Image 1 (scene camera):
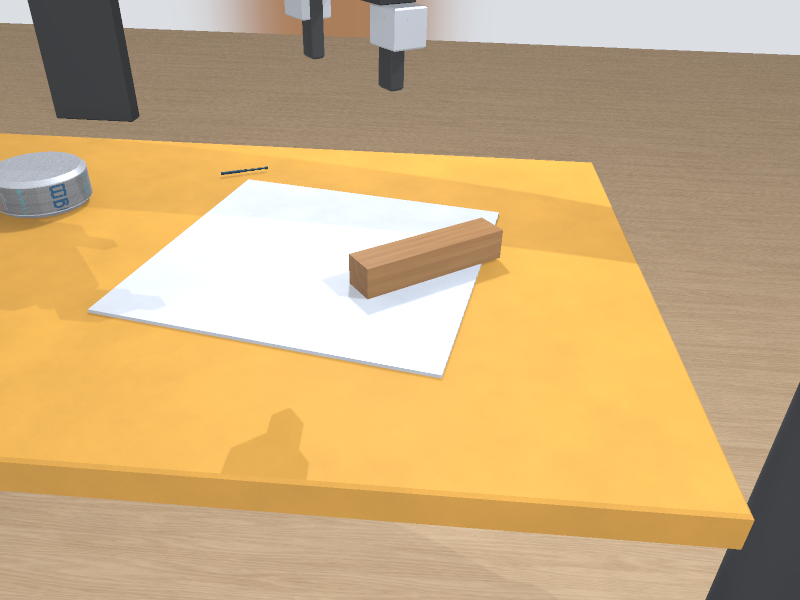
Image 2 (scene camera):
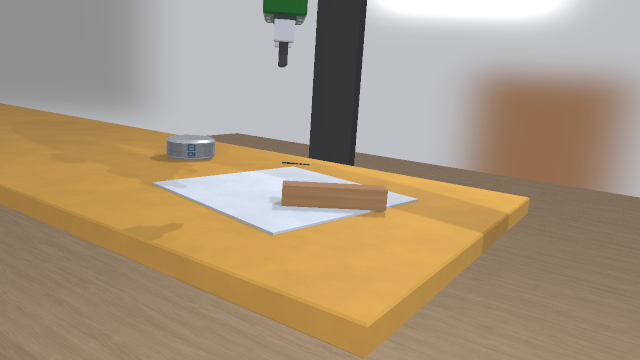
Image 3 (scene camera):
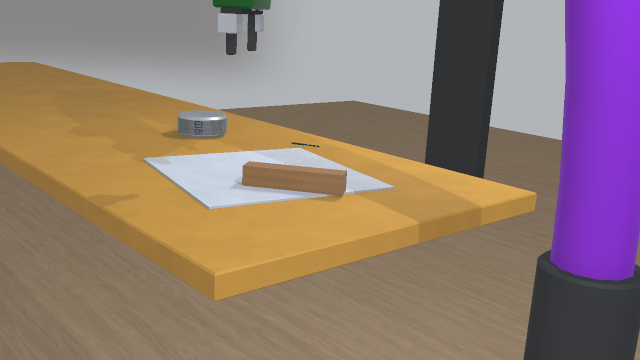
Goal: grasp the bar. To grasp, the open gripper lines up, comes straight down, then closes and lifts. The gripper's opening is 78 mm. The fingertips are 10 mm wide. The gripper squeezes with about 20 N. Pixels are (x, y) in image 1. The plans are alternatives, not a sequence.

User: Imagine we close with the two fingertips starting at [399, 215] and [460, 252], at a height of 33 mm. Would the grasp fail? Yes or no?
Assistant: Yes

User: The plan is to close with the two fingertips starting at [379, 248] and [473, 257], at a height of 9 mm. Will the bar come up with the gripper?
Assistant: No

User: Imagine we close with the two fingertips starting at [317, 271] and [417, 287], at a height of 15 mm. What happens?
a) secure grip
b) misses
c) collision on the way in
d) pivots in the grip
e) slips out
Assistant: e

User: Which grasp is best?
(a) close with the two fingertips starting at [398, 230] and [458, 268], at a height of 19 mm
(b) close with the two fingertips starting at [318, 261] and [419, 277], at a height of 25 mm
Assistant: (a)

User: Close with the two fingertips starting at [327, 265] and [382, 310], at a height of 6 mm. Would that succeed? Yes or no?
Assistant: Yes

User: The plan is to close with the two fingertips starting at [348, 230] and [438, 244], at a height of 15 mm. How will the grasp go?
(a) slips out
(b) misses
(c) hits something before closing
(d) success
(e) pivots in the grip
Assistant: c

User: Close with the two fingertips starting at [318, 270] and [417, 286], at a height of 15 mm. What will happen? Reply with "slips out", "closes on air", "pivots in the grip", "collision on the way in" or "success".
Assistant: slips out
